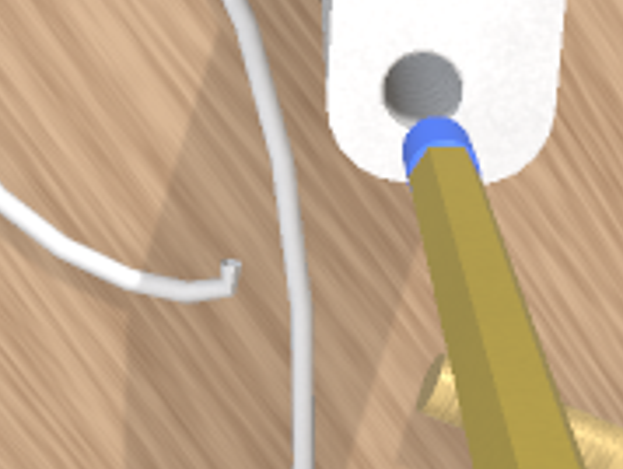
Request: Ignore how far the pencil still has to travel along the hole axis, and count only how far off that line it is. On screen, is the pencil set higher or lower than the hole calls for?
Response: lower

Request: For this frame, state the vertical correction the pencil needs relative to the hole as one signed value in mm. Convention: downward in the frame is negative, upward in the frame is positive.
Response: +0.7 mm

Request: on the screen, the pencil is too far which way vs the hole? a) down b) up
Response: a
